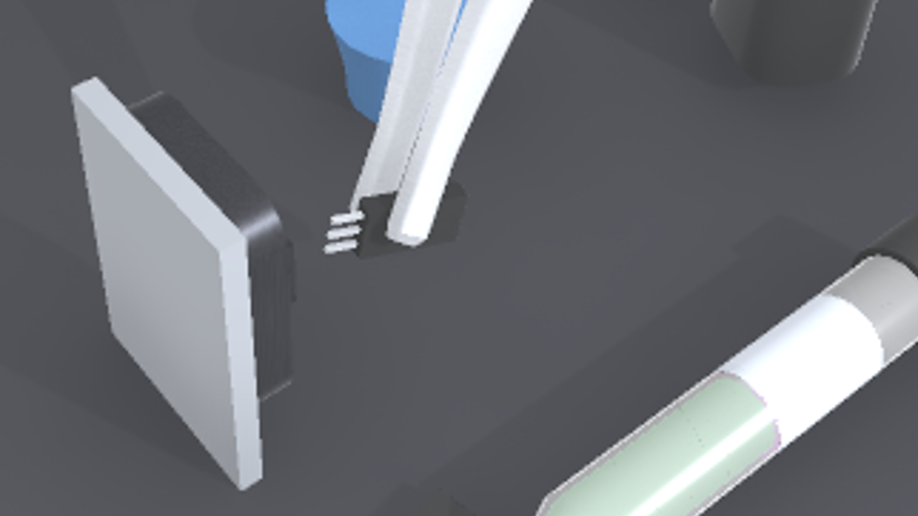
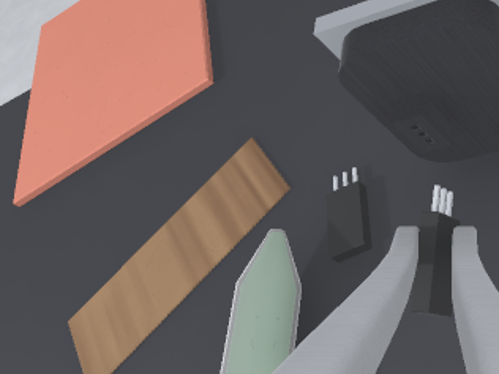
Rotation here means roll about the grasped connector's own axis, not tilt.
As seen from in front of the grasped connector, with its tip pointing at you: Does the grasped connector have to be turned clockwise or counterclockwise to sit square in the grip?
counterclockwise
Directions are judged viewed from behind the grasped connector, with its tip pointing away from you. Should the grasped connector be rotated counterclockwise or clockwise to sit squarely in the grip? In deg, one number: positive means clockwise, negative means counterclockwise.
24
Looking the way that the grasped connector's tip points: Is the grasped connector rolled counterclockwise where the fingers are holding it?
yes
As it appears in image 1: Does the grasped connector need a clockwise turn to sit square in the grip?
no
